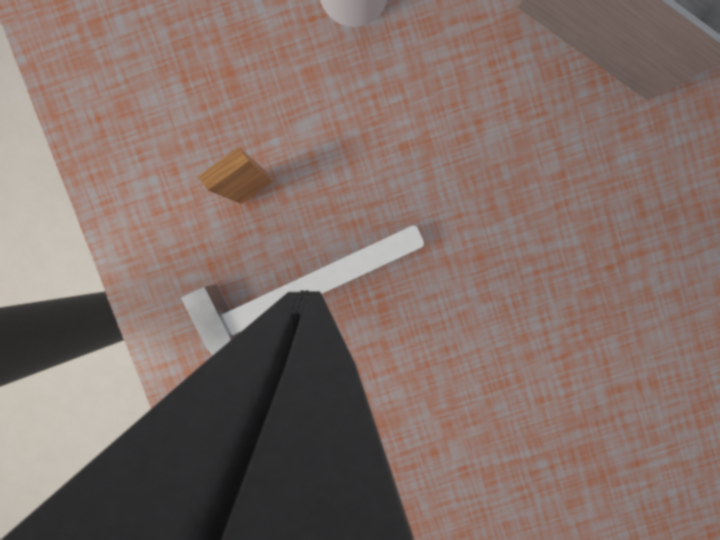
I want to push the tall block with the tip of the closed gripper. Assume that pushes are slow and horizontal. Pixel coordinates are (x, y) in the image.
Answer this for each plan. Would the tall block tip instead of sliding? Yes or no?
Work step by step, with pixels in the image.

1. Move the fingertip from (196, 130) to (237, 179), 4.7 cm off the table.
Center of mass: (240, 179)
The push is 4.7 cm up, and the edge of the base is 0.7 cm past the center of mass.
Tipping takes table friction over about 0.1, and most tables have more.
Answer: Yes
